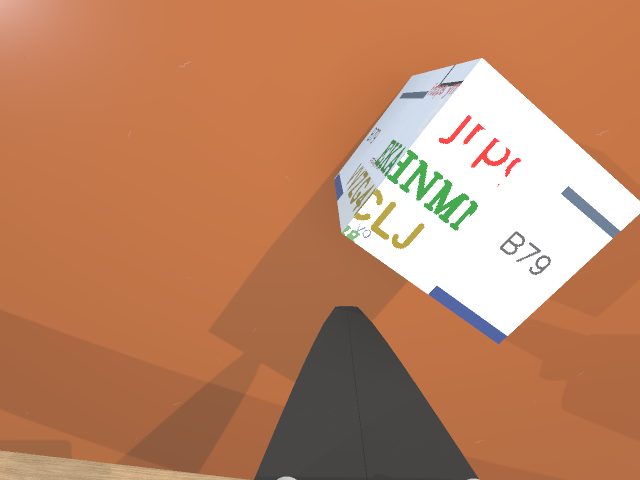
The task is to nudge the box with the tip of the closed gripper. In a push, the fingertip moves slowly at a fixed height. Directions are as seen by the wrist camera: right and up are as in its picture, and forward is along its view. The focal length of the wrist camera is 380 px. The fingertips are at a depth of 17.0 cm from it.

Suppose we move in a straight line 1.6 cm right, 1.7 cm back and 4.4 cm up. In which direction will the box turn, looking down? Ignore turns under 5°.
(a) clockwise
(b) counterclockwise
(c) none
a

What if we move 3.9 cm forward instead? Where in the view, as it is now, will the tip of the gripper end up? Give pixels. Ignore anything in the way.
(341, 297)

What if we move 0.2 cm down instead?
(346, 314)

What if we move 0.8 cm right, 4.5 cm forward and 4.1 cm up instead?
(354, 222)

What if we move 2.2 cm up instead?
(346, 261)
